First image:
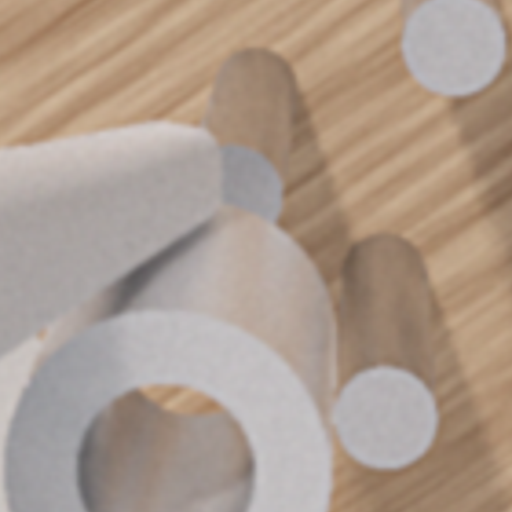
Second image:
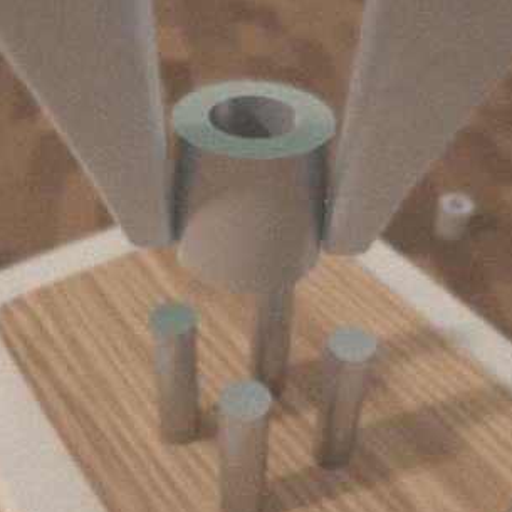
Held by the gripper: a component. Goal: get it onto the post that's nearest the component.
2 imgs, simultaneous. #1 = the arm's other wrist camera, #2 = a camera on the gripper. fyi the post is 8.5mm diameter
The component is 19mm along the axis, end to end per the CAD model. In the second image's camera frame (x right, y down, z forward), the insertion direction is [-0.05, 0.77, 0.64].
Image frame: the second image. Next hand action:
It's lined up and straight, so push it straight on.
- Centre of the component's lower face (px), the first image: (196, 338)
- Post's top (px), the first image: (231, 195)
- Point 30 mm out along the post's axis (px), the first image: (198, 339)
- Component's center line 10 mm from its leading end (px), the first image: (181, 403)
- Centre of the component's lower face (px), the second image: (247, 245)
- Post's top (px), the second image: (245, 399)
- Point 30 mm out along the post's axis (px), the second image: (251, 252)
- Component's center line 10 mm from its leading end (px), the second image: (250, 181)
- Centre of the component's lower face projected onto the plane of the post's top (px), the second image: (242, 399)
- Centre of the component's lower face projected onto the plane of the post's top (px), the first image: (231, 190)

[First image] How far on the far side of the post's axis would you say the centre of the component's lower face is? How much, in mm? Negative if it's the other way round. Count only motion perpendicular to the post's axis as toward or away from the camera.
0
